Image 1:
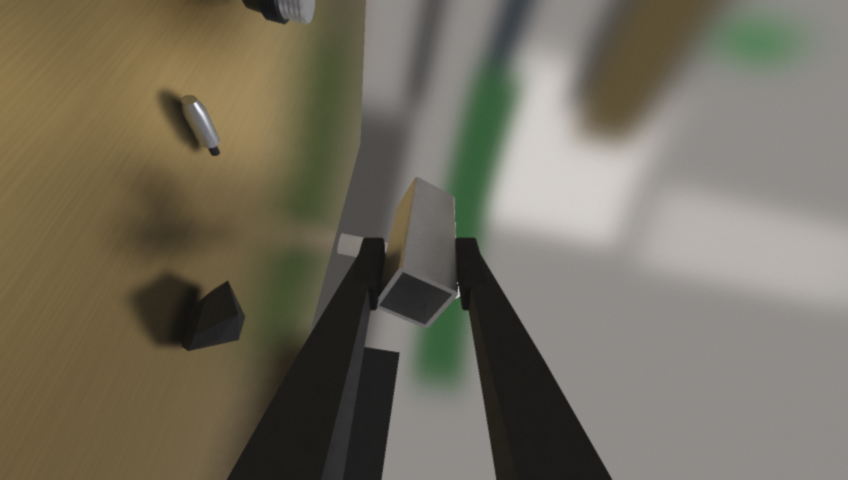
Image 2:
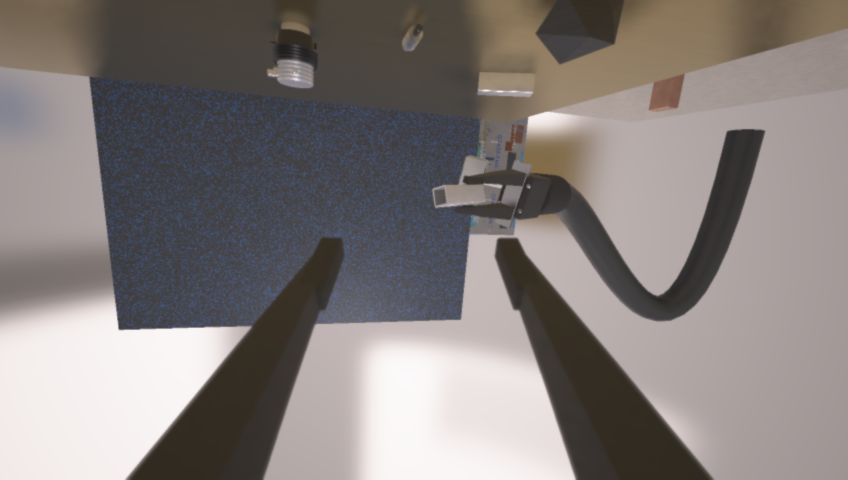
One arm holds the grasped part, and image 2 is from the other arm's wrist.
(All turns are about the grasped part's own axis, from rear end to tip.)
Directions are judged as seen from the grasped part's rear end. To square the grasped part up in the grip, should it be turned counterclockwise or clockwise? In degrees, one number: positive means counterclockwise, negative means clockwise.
29
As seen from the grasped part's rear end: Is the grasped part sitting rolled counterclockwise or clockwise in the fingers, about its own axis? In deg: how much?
29° clockwise
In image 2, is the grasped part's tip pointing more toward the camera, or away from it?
toward
